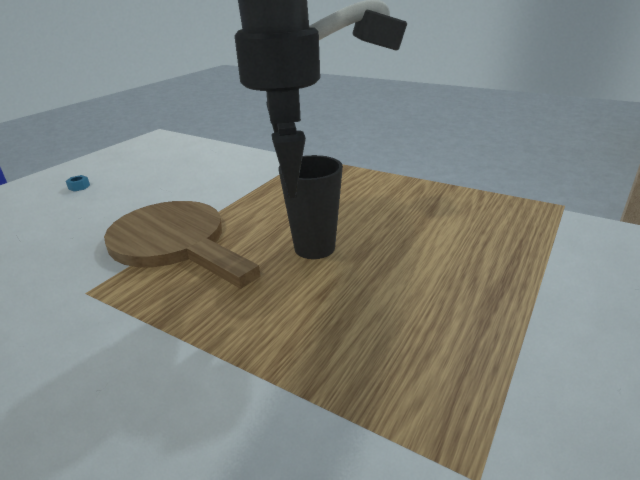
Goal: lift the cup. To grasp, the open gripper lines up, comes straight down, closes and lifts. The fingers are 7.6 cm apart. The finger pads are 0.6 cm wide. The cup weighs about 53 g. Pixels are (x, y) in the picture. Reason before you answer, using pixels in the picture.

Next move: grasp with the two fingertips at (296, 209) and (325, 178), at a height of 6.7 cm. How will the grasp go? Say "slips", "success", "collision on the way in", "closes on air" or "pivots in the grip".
Way in: clear.
The fingers overlap it by 2.9 cm from their tips.
Width at the pads: 6.2 cm
Once gripped, the pads press on it about 5° from head-on.
Weight: about 53 g
Center of mass: (312, 210), 0.0 cm horizontally from the middle of where it's gripped
The pads can hold that.
Answer: success
